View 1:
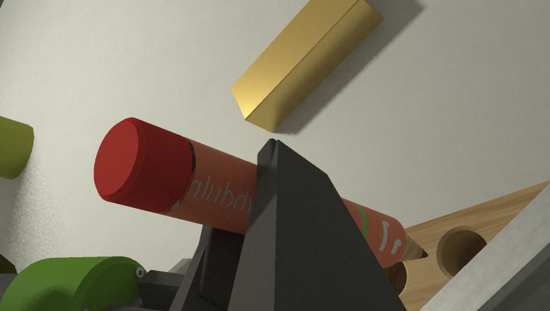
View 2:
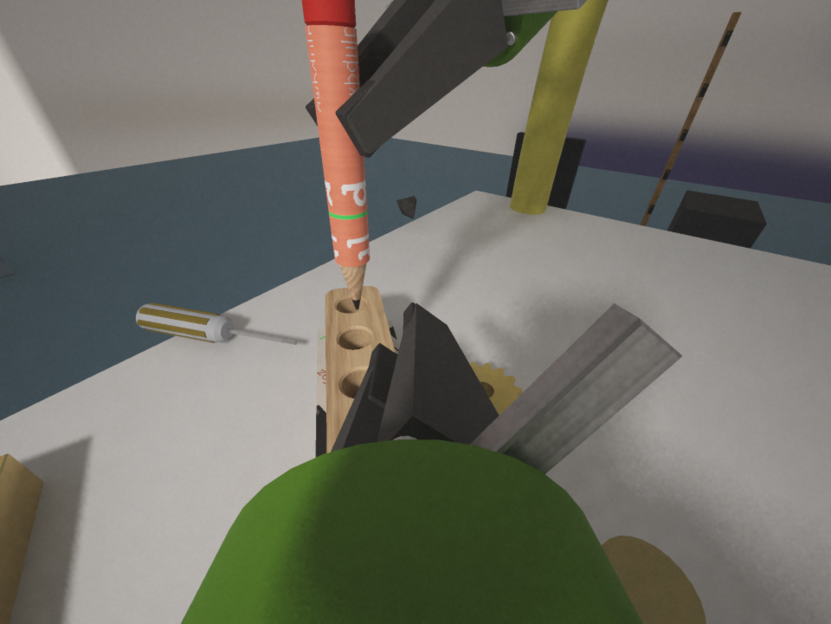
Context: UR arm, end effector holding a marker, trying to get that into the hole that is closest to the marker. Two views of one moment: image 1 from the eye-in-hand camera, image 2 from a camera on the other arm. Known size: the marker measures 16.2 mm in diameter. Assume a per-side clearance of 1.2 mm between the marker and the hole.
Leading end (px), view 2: (357, 309)
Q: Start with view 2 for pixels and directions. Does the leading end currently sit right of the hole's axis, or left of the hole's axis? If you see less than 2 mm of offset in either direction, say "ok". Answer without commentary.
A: Right
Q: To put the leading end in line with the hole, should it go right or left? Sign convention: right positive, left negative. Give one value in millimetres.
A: -2.7
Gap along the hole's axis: 22.5 mm
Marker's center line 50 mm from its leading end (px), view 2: (348, 214)
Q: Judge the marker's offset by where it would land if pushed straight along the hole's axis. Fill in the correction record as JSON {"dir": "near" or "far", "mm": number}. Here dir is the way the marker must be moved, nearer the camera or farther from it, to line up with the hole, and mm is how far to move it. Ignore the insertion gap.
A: {"dir": "far", "mm": 4.5}
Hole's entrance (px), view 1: (463, 254)
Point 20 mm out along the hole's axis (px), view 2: (352, 308)
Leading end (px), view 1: (425, 255)
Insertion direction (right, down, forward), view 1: [0.66, 0.28, 0.70]
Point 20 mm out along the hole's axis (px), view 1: (439, 245)
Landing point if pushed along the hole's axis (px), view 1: (453, 264)
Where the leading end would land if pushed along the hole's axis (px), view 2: (360, 341)
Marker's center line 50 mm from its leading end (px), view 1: (343, 229)
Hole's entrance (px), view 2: (355, 337)
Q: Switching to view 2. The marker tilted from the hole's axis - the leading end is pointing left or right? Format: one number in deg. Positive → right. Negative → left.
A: 0
